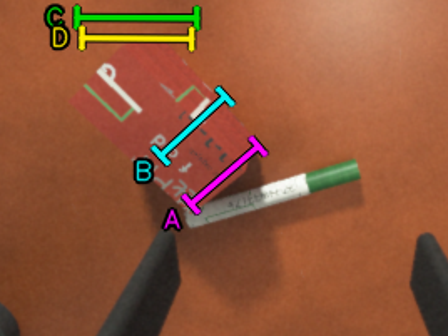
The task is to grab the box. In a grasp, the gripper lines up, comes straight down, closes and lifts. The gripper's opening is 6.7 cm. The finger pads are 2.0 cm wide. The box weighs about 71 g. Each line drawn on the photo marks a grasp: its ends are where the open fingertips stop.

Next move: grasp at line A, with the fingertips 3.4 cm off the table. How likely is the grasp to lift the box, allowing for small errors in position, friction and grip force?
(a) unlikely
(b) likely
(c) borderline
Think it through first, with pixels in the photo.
Open fingertips: [191, 204] and [258, 146]
Way in: clear.
The fingers overlap it by 2.8 cm from their tips.
Width at the pads: 4.7 cm
Once gripped, the pads press on it head-on.
Weight: about 71 g
Center of mass: [175, 122], 4.6 cm horizontally from the middle of where it's gripped
The pads can hold that.
Answer: b
